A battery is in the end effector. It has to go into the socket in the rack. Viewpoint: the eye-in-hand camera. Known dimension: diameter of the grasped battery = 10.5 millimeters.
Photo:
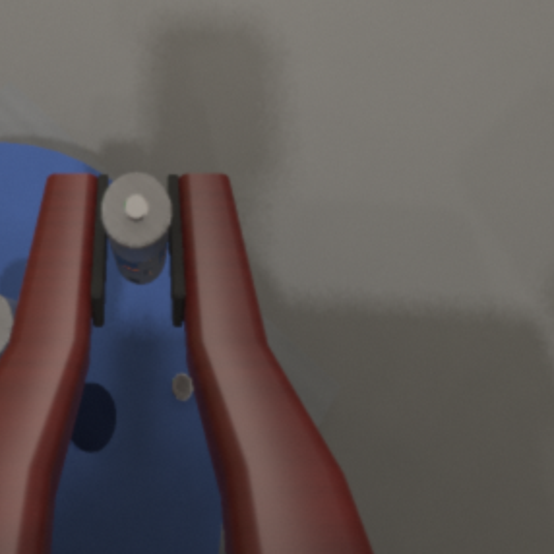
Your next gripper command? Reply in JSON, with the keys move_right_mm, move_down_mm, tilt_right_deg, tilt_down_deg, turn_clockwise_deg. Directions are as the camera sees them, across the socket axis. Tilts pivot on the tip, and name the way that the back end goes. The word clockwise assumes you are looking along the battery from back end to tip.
{"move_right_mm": -11.7, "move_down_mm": 26.2, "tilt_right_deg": -6, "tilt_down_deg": 0, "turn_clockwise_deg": 0}

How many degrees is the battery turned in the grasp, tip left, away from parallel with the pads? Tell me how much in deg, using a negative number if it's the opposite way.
-1
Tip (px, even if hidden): (140, 255)
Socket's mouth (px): (89, 417)
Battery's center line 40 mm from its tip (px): (136, 214)
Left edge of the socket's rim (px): (62, 417)
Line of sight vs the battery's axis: 8°

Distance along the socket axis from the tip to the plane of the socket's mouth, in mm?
Hard to tell from nearly end-on: roughly 9 to 26 mm. A side view would settle it.
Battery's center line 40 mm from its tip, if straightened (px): (111, 214)
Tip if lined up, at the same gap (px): (76, 421)
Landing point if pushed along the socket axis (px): (146, 264)
